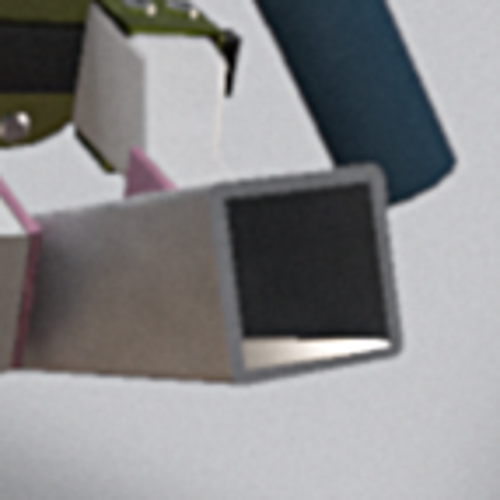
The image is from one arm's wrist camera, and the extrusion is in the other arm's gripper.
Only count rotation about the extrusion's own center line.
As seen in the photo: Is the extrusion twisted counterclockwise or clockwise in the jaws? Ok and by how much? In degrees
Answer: counterclockwise, 5 degrees
